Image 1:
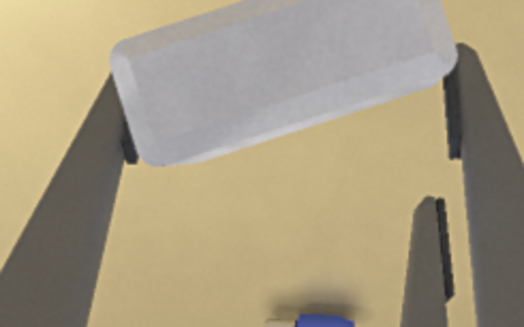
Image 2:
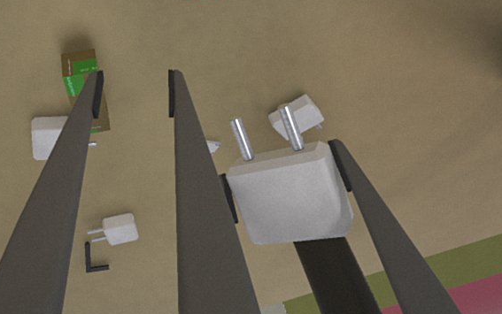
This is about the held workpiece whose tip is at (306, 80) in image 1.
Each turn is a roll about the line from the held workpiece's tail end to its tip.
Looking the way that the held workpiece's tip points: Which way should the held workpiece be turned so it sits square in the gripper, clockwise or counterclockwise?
clockwise
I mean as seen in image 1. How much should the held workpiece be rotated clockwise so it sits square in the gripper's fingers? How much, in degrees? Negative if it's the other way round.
+17.2
